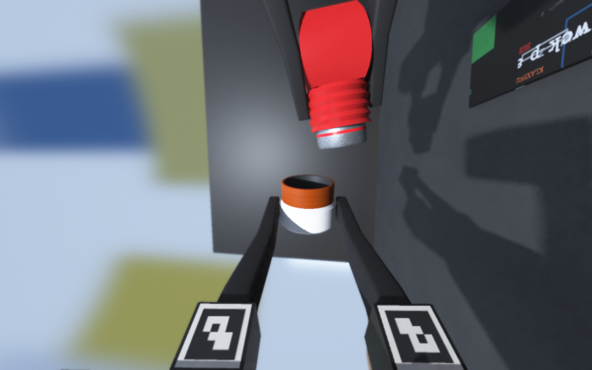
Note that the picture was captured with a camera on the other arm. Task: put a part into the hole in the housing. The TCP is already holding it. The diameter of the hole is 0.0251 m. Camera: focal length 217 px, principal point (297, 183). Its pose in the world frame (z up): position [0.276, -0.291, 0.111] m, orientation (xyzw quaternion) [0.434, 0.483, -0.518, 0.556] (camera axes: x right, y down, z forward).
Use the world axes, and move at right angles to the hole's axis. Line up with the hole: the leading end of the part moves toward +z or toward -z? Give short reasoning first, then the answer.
Move to the right ≈ -17.5 mm, along [0.02, -0.03, -1.00]
Move further from the camera ≈ -2.7 mm, along [-0.21, -0.98, 0.02]
z: -17.5 × -1.0 + -2.7 × 0.02 = 17.4 mm
Final answer: +z

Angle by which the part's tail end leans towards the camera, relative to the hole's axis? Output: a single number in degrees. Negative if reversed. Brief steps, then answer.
If it were straight, the part would be seen about 83° from end-on
It's seen about 86° from end-on
Its tail end leans 86 - 83 = 3° further from the camera, so its tip points nearer to the camera
Final answer: -3

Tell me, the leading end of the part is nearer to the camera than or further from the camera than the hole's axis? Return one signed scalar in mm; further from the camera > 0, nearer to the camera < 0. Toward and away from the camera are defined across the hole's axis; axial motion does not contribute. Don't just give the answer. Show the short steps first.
Tip at (342, 144), hole at (307, 181)
Gap along the axis ≈ 19.5 mm
Pushed straight in, it lands at (340, 180)
Its miss has a component of 1.5 px further from the camera
Scale that way ≈ 0.53 px/mm
Offset = 1.5 / 0.53 = 2.8 mm
Final answer: +2.8

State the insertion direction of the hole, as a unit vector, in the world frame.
[0.98, -0.21, 0.03]

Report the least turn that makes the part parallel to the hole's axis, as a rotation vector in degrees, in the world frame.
[-2, -11, -4]

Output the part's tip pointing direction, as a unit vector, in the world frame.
[0.98, -0.15, -0.16]

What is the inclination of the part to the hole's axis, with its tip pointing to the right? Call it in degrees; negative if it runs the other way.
+11

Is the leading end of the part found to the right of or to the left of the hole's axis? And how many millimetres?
17.5 mm right

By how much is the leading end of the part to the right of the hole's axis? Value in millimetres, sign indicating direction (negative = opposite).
+17.5

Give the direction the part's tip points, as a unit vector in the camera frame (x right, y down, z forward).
[0.18, 0.96, 0.20]

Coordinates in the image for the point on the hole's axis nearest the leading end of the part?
(308, 144)
